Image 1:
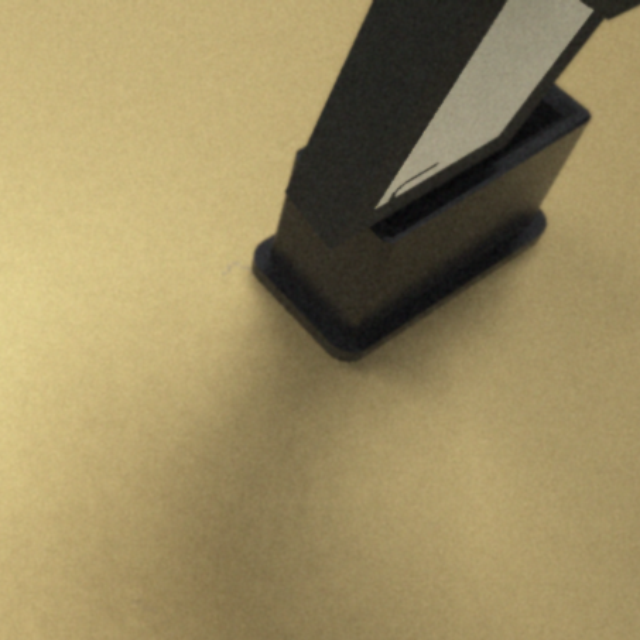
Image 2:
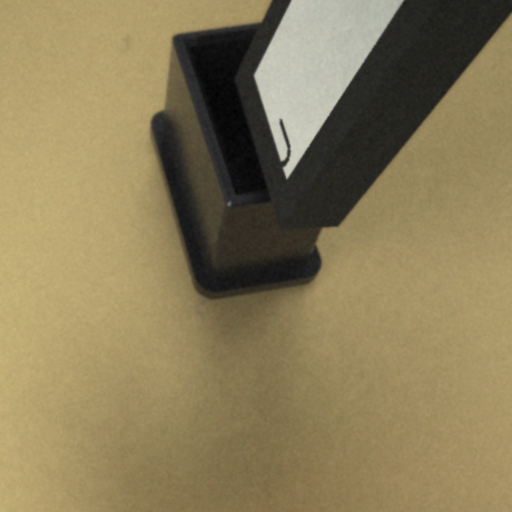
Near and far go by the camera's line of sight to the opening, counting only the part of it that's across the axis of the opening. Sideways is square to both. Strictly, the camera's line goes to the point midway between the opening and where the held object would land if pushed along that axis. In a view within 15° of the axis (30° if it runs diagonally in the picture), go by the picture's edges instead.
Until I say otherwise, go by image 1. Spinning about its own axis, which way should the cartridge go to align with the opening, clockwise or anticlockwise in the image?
It should go anticlockwise.
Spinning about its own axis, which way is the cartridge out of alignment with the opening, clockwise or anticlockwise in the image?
It's out clockwise.
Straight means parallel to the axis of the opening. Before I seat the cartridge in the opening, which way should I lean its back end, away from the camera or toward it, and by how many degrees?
Away from the camera, by 7.7 degrees.
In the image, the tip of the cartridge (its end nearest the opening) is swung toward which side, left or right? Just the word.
left
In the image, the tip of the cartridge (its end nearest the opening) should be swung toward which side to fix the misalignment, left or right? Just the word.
right
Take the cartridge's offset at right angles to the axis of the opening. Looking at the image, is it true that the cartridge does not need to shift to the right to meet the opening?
No
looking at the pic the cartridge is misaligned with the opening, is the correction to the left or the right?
to the right
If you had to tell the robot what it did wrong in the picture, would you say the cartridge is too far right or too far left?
I'd say it's too far left.
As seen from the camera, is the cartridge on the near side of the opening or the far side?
near
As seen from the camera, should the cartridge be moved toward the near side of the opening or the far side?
far
